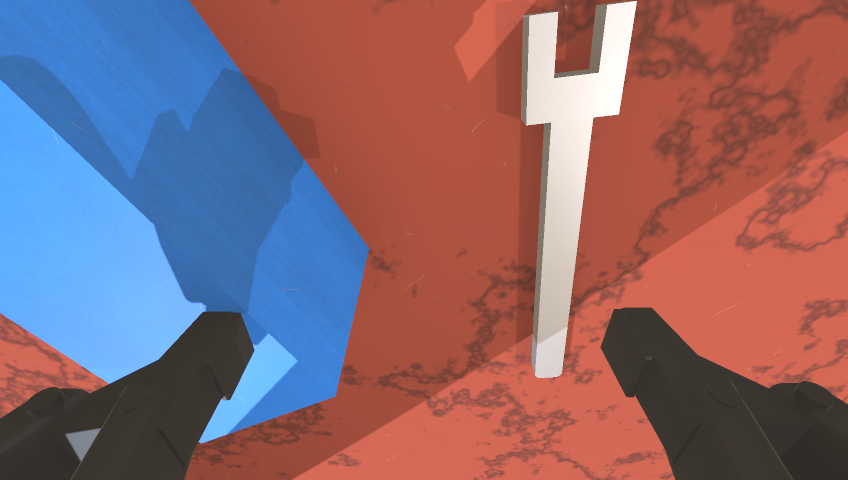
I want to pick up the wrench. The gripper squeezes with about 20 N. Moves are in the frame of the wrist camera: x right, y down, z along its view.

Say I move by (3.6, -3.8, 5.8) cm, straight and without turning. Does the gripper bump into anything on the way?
Yes.

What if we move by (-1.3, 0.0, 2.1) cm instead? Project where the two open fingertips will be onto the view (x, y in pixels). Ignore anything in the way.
(239, 313) and (527, 311)
